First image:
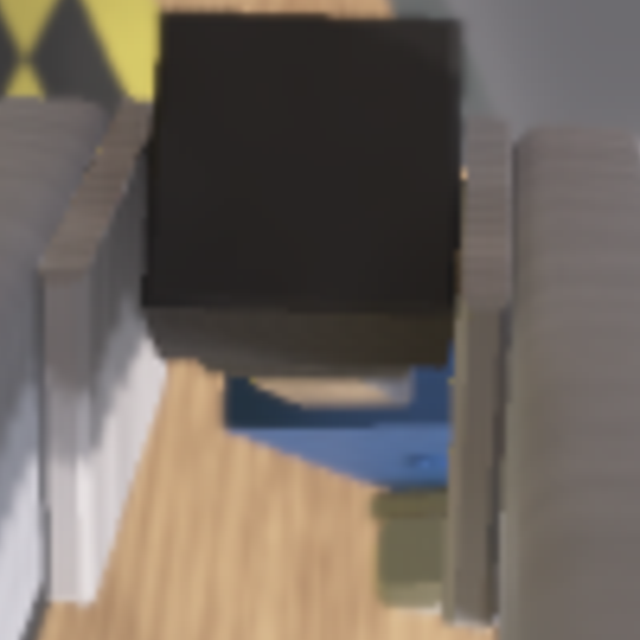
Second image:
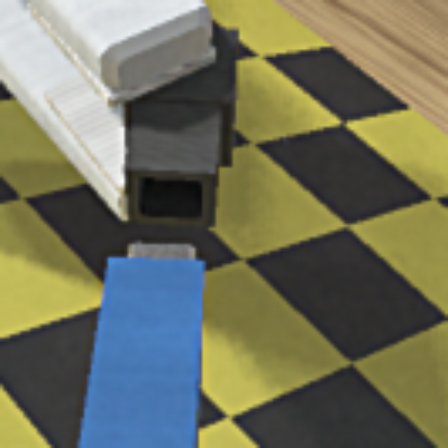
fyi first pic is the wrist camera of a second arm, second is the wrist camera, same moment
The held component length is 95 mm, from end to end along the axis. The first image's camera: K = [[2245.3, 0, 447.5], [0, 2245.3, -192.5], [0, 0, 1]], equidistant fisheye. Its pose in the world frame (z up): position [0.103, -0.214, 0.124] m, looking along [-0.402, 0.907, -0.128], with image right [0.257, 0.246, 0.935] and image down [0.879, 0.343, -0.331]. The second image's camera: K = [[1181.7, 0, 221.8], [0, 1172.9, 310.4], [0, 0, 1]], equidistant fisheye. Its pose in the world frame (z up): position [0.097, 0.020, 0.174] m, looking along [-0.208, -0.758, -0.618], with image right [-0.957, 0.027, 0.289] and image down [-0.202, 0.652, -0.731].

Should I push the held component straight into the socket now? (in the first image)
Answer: Not yet. Swing the held component's back end 18.2° left, pivoting on its leading end. Then slide it straight in.
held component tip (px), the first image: [306, 320]
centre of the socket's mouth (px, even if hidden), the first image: [307, 280]
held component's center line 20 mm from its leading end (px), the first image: [401, 373]
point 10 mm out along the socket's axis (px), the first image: [308, 319]
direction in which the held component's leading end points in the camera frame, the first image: [-0.26, -0.39, -0.88]
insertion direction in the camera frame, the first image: [0.05, -0.43, -0.90]
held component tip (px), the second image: [162, 268]
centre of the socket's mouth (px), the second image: [170, 198]
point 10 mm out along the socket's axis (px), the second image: [162, 265]
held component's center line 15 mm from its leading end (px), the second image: [153, 352]
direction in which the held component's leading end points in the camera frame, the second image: [0.02, -0.64, 0.77]
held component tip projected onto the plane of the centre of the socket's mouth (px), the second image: [170, 199]
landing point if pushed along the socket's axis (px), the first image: [305, 280]
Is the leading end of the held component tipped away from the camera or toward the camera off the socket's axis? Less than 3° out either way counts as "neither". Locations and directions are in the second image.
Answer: away
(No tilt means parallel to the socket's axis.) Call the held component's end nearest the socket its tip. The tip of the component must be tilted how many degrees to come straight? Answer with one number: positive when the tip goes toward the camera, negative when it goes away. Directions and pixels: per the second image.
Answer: +18.3°
